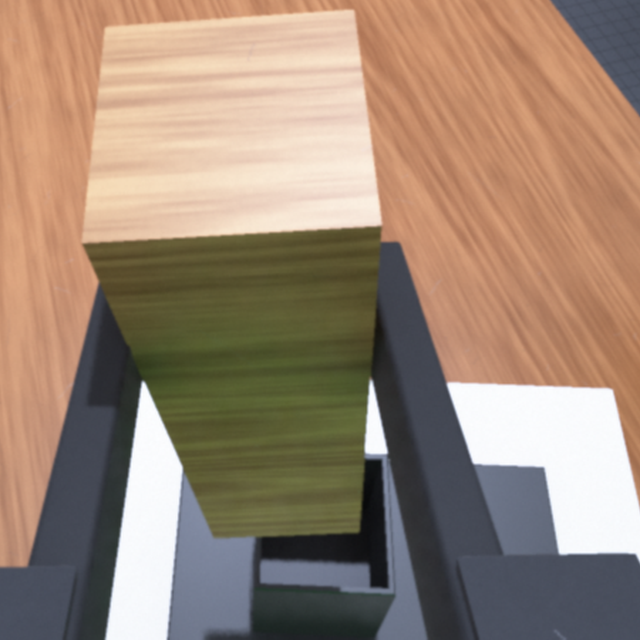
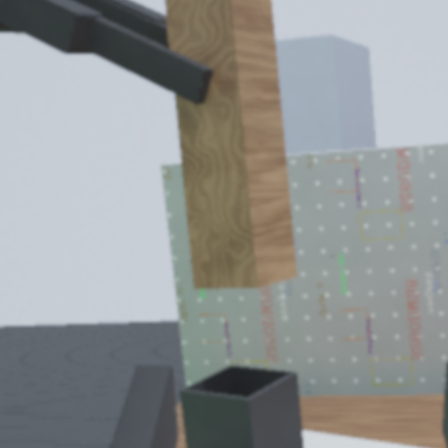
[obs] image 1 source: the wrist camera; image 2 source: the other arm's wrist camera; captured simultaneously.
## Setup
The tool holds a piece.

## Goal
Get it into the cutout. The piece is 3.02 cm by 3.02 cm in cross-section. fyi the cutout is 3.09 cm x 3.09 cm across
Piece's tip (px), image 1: (283, 461)
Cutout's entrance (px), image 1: (323, 518)
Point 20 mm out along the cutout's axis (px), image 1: (329, 491)
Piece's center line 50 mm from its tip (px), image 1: (269, 371)
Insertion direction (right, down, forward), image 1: [0.00, 0.65, 0.76]
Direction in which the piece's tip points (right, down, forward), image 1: [0.07, 0.61, 0.79]
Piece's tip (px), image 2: (246, 283)
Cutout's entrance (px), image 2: (239, 380)
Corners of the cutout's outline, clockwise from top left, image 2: (184, 389), (231, 365), (292, 372), (247, 397)
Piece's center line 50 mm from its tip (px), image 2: (234, 158)
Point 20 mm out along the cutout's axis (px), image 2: (234, 332)
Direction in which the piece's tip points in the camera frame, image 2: [0.09, 0.99, 0.08]
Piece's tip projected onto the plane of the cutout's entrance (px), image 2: (255, 372)
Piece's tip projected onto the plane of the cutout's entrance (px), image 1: (279, 515)

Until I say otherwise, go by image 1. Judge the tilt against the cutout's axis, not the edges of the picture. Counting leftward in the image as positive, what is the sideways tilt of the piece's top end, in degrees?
3.9°

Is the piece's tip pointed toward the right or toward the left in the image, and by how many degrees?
Toward the right, 3.9°

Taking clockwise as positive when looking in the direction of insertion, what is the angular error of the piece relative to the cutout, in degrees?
-3.5°

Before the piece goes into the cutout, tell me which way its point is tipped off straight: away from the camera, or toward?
Away

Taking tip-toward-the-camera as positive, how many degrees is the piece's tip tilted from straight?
-3.4 degrees

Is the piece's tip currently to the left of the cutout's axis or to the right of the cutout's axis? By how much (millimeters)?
Left, 11.1 mm
